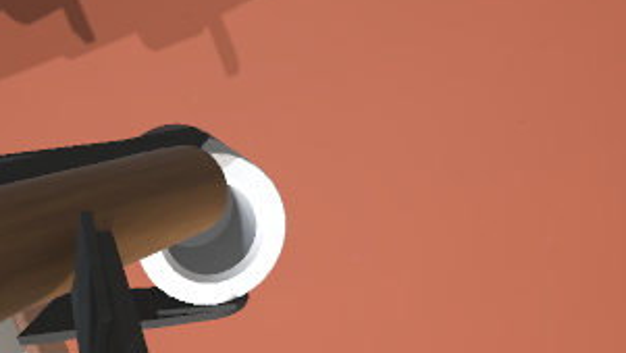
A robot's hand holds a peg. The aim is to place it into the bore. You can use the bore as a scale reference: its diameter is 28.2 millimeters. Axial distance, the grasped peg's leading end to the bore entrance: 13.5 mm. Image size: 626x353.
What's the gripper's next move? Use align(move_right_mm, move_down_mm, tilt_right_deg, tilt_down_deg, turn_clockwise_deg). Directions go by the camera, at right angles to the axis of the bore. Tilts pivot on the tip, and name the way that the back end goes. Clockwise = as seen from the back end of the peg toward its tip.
align(11.3, 15.1, 39, 0, 0)

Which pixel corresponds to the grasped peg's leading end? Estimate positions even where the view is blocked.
(189, 188)

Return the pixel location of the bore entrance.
(212, 231)

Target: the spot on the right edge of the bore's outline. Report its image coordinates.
(258, 233)

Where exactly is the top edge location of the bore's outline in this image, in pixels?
(217, 183)

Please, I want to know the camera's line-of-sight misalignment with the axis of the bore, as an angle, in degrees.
22°

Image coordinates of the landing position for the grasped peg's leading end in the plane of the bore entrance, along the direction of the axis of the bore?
(179, 177)

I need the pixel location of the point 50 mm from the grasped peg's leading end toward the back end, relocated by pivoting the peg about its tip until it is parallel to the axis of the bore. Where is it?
(242, 248)

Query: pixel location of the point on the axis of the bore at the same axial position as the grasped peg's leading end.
(224, 245)
